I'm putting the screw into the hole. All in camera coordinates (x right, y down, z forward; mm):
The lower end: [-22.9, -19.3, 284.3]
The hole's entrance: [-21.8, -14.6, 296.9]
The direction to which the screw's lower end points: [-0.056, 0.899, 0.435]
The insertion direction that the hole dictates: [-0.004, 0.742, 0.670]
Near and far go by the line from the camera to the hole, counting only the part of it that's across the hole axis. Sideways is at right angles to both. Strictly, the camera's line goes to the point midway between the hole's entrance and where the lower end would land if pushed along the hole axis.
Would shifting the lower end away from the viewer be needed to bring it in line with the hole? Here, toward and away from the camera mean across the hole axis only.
Yes

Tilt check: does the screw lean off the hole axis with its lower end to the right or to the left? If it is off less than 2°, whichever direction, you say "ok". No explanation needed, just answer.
Left

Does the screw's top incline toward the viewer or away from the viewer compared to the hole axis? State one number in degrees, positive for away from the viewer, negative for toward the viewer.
16

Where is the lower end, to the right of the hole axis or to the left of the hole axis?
Left
